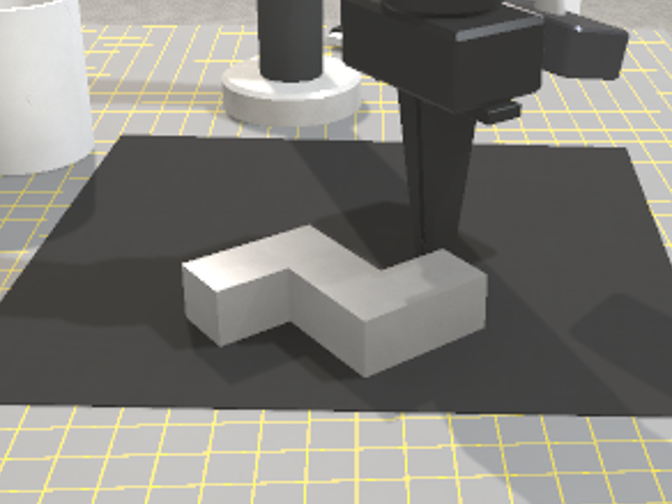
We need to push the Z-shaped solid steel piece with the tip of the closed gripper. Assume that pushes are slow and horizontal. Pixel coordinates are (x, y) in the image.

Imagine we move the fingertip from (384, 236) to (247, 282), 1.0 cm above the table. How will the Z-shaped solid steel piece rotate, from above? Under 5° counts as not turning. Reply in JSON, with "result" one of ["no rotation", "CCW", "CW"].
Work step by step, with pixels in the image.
In the image, it goes mostly left.
The center of mass is at (335, 296). Projected to the push's height, it's at (335, 303).
The push's line passes above the center of mass.
Pushing left, above the center of mass, turns it counterclockwise.
Answer: {"result": "CCW"}
